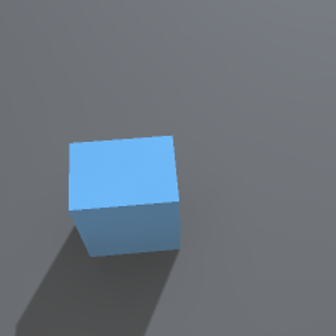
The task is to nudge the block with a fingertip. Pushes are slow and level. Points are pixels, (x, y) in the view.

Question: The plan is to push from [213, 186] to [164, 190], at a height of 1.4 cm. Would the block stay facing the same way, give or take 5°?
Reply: No.
